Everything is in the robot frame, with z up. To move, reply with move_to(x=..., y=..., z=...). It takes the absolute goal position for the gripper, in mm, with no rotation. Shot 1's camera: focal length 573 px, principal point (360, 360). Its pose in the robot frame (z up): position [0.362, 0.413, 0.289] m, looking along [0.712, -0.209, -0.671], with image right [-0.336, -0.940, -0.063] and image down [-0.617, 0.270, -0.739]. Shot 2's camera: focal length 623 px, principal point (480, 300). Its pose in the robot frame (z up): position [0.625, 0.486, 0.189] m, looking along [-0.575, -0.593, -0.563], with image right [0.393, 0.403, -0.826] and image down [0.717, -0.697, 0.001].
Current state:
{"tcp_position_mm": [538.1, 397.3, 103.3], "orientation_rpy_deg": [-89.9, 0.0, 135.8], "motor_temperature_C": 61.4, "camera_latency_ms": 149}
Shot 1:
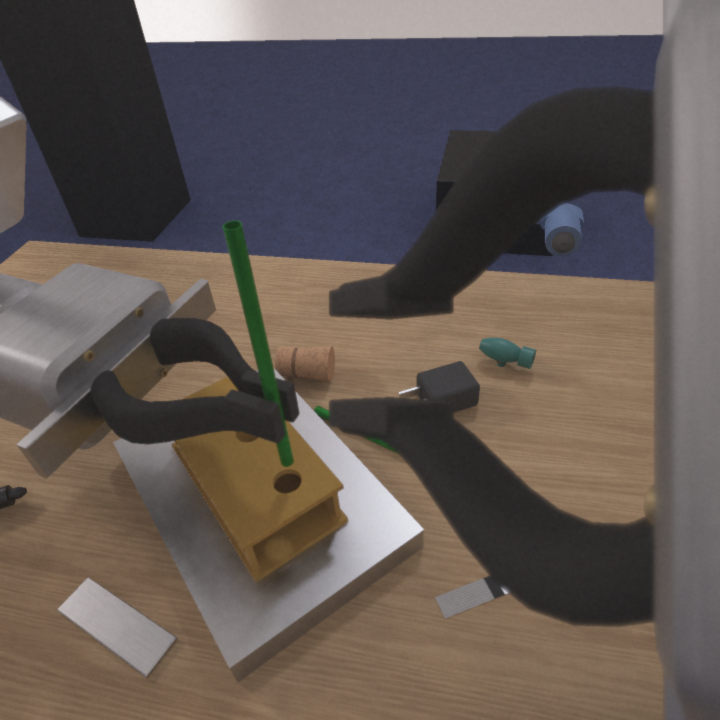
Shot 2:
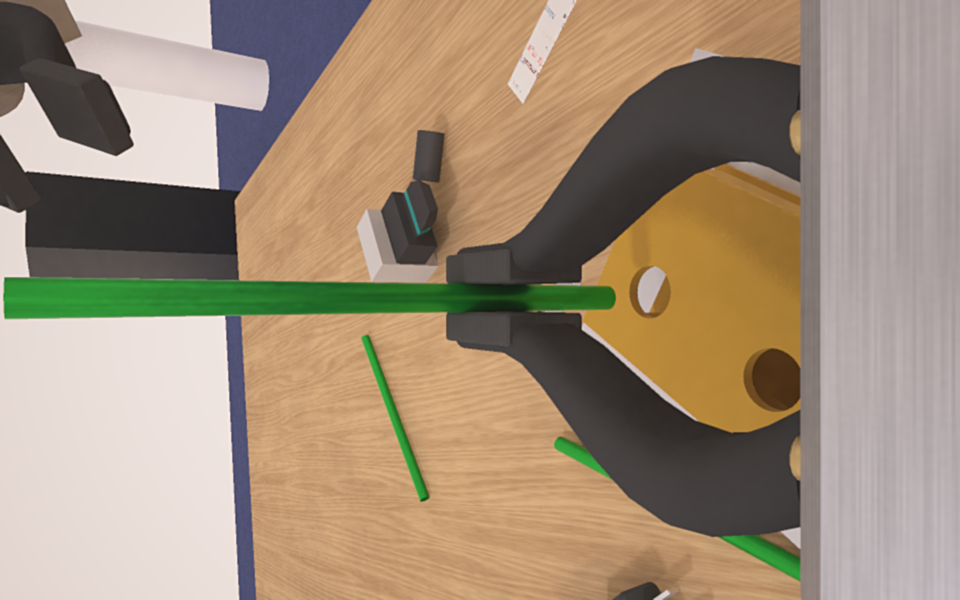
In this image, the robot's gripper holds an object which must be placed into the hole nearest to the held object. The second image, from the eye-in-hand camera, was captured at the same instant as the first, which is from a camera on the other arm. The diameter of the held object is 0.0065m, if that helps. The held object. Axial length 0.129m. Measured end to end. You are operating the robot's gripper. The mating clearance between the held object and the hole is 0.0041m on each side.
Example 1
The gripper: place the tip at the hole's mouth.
move_to(x=538.1, y=399.6, z=88.5)
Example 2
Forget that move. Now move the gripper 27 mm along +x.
move_to(x=565.1, y=397.3, z=103.3)
